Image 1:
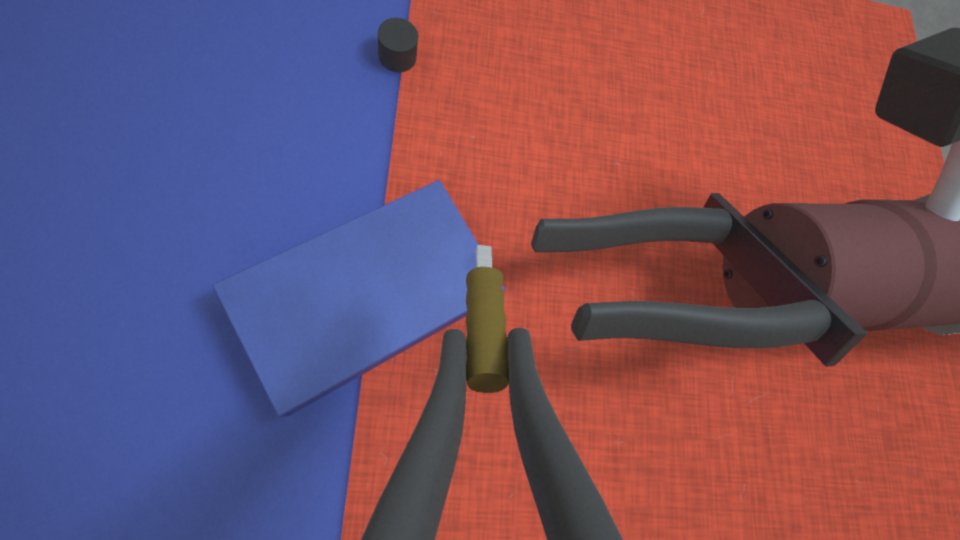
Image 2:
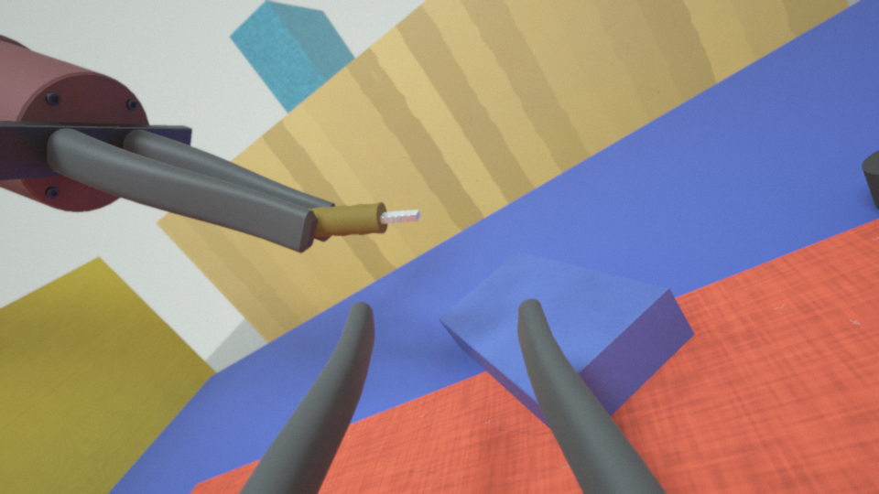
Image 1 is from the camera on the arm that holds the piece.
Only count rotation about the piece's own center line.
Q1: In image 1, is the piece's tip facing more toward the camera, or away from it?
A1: away
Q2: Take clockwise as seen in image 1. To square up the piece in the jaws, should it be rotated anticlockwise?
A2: yes
